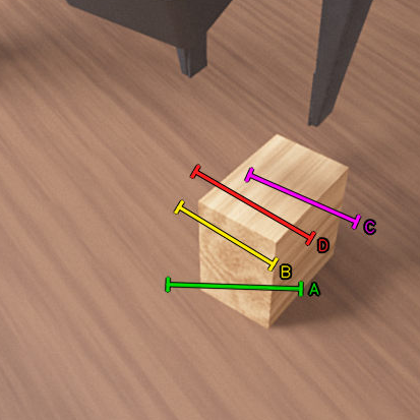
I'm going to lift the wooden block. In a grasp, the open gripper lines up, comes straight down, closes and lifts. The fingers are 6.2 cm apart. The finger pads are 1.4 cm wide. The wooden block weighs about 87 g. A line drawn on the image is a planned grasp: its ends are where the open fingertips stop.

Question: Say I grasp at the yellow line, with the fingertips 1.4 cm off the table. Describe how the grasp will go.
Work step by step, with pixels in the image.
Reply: Open fingertips: [179, 207] and [273, 264]
Way in: a finger hits the wooden block at [270, 204].
Answer: A finger hits the wooden block on the way in.
